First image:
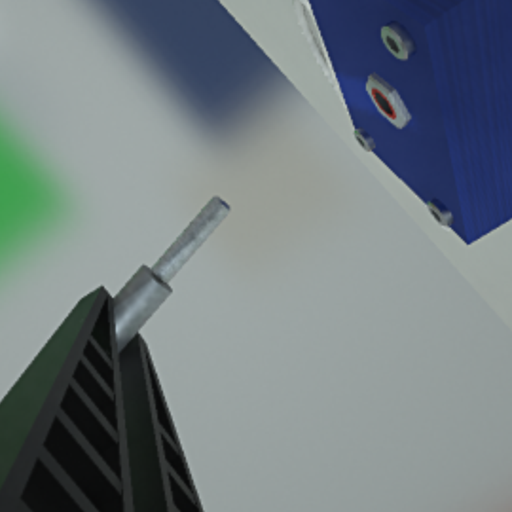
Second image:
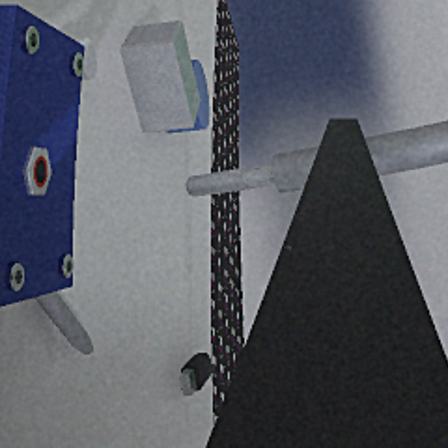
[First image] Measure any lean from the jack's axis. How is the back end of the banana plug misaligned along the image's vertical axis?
Tilted down
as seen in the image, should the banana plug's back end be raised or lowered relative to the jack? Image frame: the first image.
it should be raised.
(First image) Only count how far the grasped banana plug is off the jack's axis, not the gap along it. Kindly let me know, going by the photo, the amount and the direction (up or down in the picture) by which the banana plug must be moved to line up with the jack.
Down, 0.8 mm
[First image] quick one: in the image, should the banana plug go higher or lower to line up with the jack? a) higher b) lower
b
